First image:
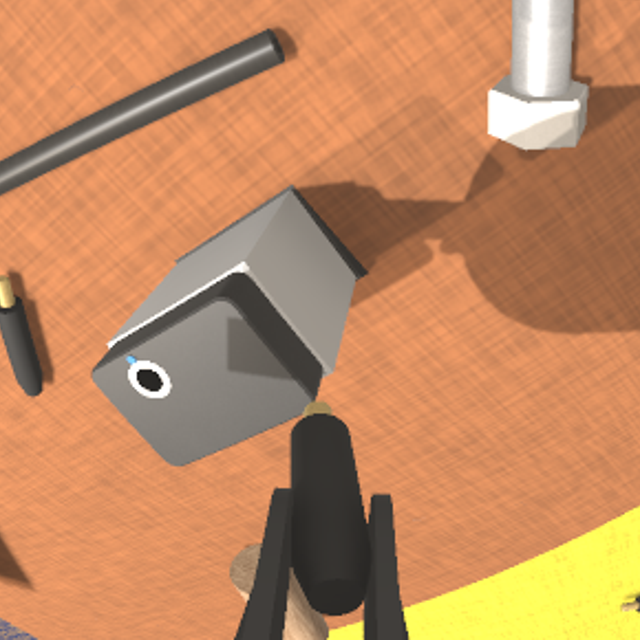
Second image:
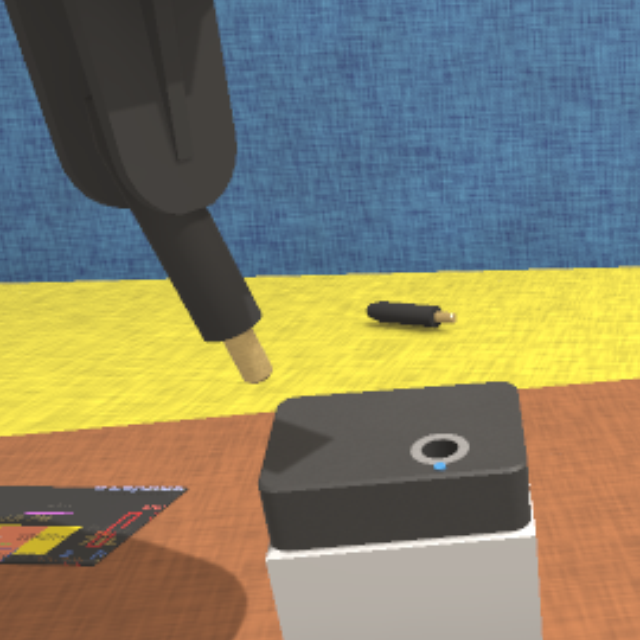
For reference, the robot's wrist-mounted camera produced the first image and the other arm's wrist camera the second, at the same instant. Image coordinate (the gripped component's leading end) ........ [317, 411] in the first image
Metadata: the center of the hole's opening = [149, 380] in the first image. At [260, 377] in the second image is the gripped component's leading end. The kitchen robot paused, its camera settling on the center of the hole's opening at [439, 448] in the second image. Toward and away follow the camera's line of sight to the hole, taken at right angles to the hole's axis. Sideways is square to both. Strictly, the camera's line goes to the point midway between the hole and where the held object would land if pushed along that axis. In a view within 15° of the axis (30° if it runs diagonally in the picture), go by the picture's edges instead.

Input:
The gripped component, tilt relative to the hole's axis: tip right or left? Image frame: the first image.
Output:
Left
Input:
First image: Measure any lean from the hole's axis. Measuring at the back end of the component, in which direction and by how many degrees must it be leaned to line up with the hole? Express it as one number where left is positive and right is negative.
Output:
+6.1°
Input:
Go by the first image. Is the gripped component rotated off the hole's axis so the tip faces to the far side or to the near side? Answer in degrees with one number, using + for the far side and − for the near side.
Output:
13.8
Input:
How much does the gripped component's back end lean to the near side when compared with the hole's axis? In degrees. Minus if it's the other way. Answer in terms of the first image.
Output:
13.8
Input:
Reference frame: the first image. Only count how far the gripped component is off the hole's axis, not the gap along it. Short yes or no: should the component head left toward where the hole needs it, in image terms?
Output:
Yes
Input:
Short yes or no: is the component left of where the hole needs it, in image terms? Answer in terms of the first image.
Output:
No
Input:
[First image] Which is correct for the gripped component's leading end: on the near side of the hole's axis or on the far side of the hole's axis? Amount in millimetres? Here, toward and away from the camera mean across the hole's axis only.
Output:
Near side, 16.6 mm
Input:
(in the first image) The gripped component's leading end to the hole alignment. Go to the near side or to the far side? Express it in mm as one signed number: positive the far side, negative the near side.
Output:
16.6
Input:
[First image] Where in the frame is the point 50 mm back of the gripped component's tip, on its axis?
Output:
[334, 582]
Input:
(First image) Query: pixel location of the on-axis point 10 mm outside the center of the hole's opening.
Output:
[131, 406]
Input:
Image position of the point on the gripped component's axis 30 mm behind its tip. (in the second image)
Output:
[179, 227]
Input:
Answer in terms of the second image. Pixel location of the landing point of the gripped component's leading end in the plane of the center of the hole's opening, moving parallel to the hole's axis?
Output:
[265, 403]
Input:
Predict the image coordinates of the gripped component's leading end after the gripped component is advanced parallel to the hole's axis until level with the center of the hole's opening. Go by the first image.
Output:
[321, 395]
